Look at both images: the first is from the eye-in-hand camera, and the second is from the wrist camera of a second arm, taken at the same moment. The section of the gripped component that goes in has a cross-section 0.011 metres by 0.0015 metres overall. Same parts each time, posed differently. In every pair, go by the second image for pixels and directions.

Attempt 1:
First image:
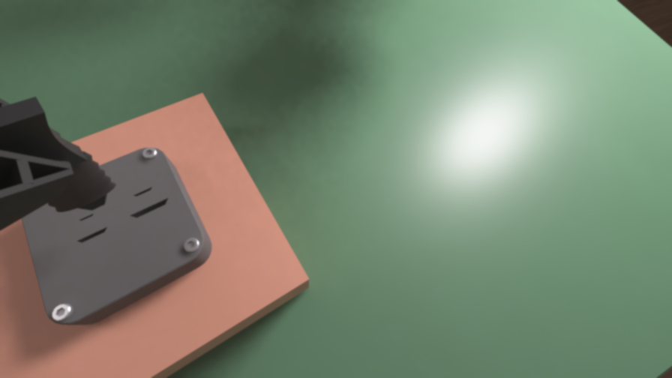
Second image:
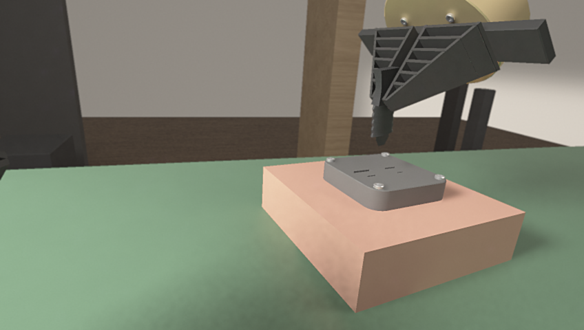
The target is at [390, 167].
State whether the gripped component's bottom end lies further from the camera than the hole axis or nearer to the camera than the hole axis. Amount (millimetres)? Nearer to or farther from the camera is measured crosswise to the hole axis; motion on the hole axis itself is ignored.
Nearer, 8.1 mm

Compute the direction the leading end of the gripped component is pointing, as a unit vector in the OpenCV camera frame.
[0.04, 0.91, 0.41]

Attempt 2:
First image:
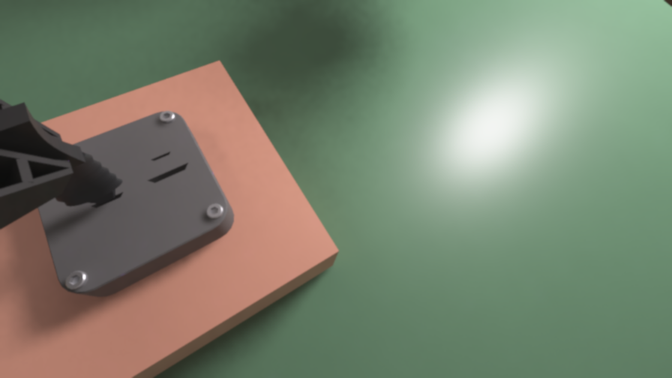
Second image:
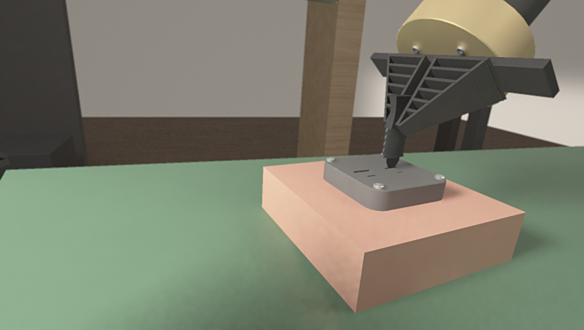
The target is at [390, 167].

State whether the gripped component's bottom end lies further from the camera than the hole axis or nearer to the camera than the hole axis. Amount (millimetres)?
0.0 mm

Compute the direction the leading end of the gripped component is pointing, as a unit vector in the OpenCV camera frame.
[-0.06, 0.95, 0.31]
